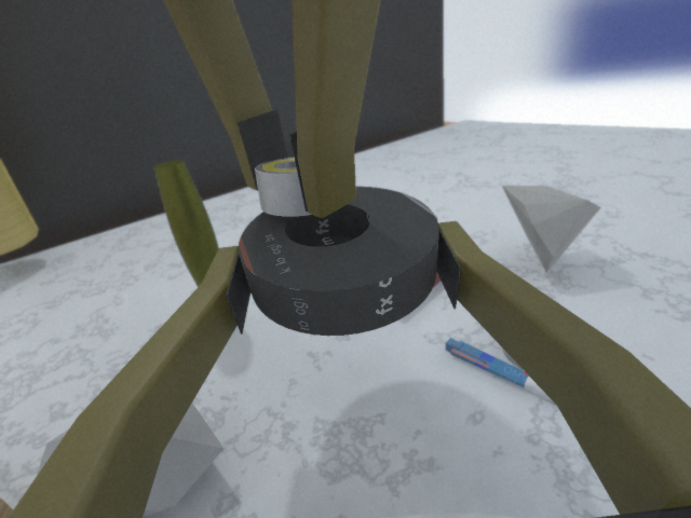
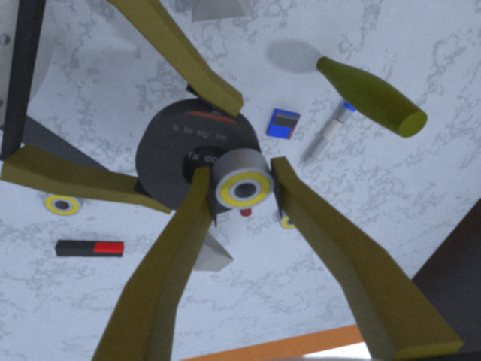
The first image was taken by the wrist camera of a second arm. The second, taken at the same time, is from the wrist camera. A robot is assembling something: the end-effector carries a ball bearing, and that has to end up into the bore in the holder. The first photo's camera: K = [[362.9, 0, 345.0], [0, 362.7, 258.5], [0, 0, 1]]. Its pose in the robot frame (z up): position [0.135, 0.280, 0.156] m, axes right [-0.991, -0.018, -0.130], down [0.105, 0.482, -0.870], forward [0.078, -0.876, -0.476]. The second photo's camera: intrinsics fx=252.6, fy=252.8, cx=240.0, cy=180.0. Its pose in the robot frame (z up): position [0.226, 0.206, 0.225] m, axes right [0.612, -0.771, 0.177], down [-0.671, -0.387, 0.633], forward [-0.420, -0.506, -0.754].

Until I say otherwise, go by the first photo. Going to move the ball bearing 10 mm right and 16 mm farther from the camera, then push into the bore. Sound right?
No. That move goes the wrong way. Swing the ball bearing's rear end 4 degrees left and 8 degrees closer to the camera, pivoting on its leading end. Move the ball bearing 10 mm right and 16 mm closer to the camera. Then guide it straight in.
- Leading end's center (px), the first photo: (300, 203)
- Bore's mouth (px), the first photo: (327, 223)
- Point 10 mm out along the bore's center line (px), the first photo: (324, 201)
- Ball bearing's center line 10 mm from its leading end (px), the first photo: (298, 180)
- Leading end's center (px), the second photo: (240, 170)
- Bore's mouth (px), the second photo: (209, 169)
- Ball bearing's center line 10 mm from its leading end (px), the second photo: (243, 182)
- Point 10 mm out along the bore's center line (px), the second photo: (209, 179)
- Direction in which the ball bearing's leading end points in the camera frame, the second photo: [-0.16, -0.70, 0.69]
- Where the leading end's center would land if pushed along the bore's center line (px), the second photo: (240, 167)
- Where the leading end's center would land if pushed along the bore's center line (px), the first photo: (301, 209)
